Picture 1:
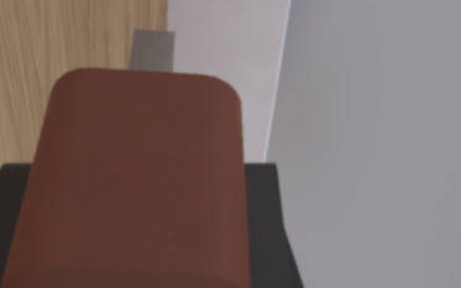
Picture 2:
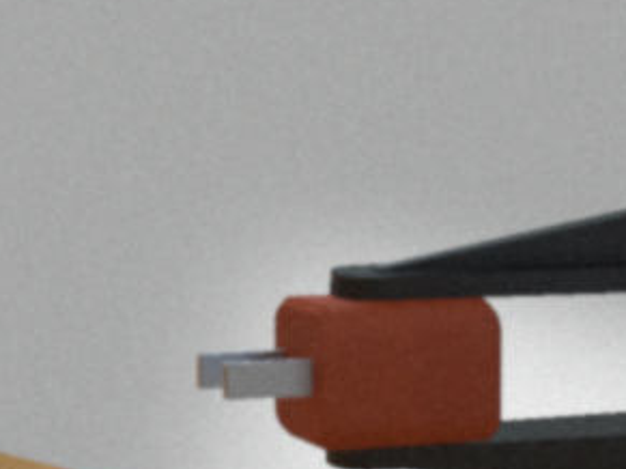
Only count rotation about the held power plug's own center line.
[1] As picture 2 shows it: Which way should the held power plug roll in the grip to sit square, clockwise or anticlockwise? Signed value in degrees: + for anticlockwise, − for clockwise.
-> -4

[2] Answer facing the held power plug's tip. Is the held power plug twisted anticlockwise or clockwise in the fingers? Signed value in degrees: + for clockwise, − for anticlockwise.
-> -4
